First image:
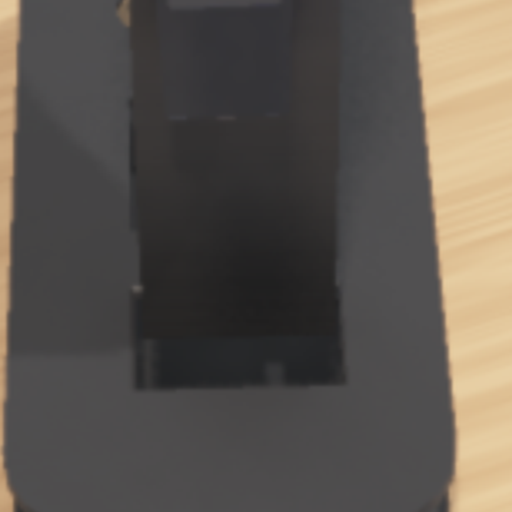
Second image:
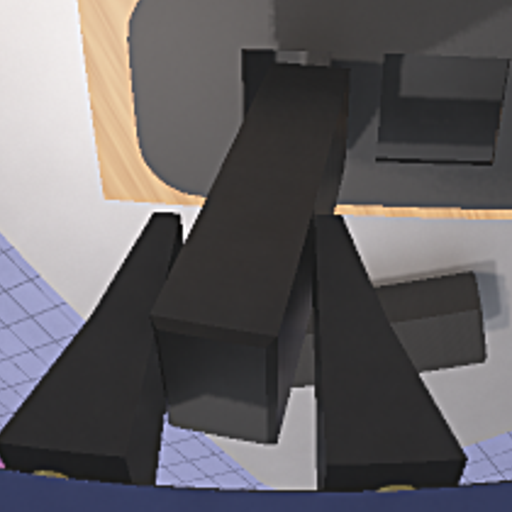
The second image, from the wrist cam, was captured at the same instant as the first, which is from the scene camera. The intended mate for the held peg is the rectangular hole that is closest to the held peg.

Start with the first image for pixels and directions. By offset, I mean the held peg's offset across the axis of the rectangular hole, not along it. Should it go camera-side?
Yes.

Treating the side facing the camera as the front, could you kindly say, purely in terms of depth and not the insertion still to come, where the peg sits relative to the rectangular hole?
Behind it

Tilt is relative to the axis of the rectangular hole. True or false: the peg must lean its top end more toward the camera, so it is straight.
False
